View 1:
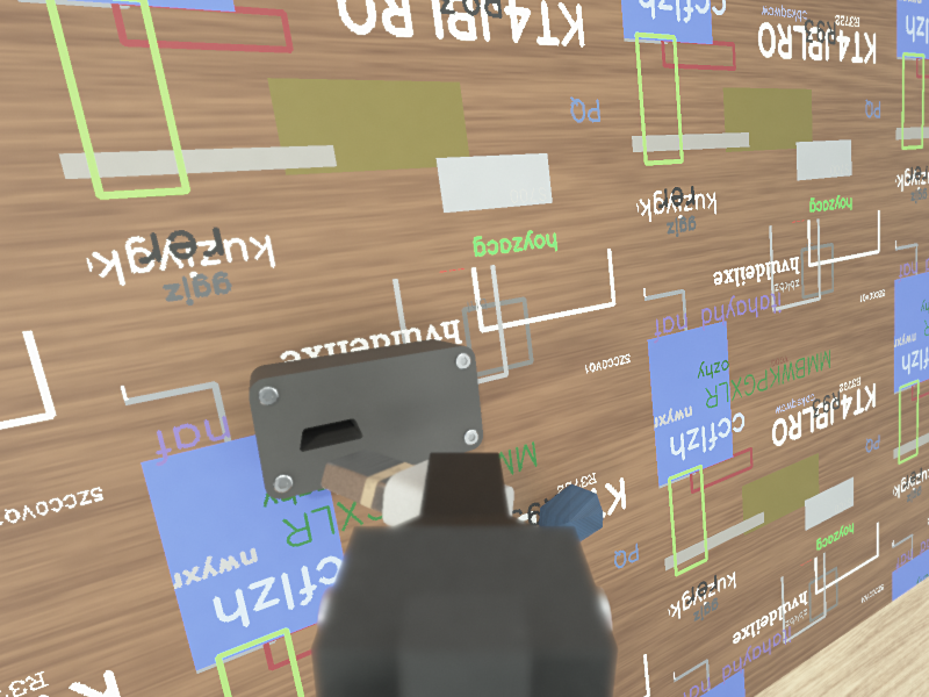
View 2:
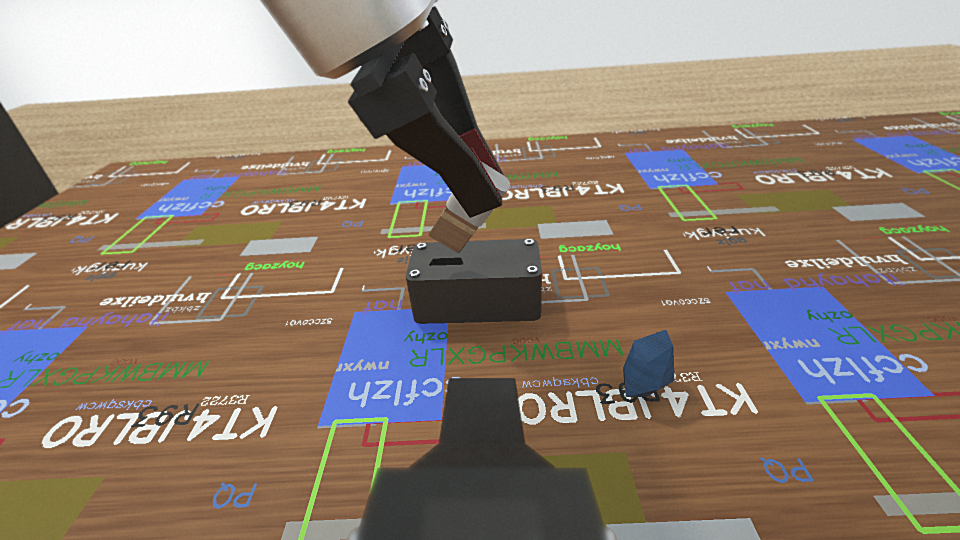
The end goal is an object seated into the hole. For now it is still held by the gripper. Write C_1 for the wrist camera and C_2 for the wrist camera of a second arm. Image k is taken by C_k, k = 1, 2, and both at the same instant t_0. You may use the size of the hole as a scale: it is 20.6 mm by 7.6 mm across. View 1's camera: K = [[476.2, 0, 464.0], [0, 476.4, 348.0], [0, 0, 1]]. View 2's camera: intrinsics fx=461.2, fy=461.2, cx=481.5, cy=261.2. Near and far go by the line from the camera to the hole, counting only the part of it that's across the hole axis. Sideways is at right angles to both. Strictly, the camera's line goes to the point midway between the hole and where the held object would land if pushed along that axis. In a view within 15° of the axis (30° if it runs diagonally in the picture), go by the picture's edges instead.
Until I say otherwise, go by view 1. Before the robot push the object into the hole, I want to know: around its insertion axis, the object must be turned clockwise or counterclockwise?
Counterclockwise
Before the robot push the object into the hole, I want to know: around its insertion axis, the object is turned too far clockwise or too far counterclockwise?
Too far clockwise
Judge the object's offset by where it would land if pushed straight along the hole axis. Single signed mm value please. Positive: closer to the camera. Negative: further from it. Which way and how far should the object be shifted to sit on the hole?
5.7
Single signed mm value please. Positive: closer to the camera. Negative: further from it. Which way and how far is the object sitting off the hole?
-5.7
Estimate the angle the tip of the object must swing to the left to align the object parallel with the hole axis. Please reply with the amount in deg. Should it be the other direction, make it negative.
-28
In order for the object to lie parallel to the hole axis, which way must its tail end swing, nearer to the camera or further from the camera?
nearer
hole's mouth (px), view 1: (330, 434)
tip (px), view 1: (346, 465)
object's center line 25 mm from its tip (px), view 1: (411, 490)
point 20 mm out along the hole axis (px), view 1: (340, 451)
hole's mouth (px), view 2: (446, 261)
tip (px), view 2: (445, 241)
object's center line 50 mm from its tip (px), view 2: (489, 176)
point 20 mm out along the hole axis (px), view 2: (443, 232)
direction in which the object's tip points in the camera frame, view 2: [-0.49, 0.61, 0.62]
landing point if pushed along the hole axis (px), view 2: (448, 266)
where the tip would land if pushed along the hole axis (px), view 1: (337, 449)
